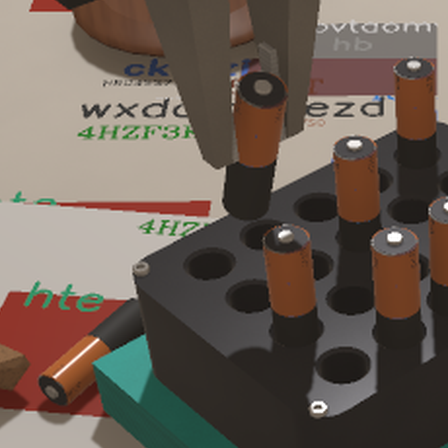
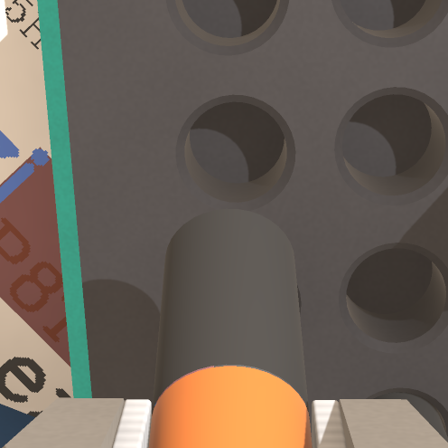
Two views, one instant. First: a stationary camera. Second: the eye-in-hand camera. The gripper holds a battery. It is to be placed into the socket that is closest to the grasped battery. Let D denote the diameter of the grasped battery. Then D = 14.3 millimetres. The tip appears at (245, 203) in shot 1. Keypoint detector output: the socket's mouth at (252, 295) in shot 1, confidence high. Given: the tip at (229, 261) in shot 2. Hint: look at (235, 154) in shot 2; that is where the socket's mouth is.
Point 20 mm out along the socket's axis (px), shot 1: (245, 247)
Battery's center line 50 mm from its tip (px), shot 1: (262, 88)
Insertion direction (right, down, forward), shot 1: [-0.02, 0.70, 0.71]
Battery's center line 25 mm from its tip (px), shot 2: (230, 424)
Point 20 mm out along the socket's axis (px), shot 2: (232, 186)
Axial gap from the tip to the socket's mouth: 39.0 mm
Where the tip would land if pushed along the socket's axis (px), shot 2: (235, 180)
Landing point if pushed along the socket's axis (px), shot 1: (259, 301)
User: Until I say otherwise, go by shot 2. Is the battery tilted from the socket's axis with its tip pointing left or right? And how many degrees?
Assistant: Left, 1°
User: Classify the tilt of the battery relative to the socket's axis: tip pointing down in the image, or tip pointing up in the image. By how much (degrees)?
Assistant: Up, 18°
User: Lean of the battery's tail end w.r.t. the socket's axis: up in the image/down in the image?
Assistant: Down
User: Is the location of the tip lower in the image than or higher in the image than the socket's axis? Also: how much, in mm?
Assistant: Lower, 3.9 mm
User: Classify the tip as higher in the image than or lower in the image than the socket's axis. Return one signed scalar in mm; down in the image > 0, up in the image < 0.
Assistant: 3.9
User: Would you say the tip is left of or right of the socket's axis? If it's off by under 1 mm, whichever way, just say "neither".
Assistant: neither
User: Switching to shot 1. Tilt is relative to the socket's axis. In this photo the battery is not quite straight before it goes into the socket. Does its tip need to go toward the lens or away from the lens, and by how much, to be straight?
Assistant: Toward the lens, 16°
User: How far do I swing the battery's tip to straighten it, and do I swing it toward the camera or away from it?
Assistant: 16°, toward the camera
